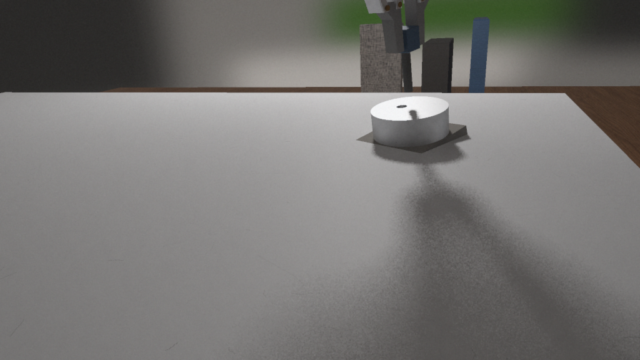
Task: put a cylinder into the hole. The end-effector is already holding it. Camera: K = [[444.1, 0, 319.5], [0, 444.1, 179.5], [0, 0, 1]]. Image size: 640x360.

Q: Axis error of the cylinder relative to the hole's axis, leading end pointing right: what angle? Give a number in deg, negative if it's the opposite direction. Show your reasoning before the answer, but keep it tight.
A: Leading end at x=408, y=91
50 mm back along its center line: x=404, y=37
If it were straight, that would be at x=405, y=36
The difference has a component of 0.8 px left
At about 1.14 px/mm, that's 0.8 / 1.14 = 0.7 mm
Its back end leans asin(0.7 / 50) = 1° that way, so its leading end points right
So: 1

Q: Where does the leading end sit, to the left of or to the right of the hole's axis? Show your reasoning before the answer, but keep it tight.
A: Leading end at x=408, y=91, hole at x=401, y=106
Gap along the axis ≈ 11.7 mm
Pushed straight in, it lands at x=409, y=103
Its miss has a component of 7.5 px right
Scale that way ≈ 1.07 px/mm
Offset = 7.5 / 1.07 = 7.0 mm
So: right
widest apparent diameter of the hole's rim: 11 px
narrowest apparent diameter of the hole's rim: 3 px
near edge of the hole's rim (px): x=401, y=108
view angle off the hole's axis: 73 degrees
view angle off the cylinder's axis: 74 degrees
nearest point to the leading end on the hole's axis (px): x=401, y=94
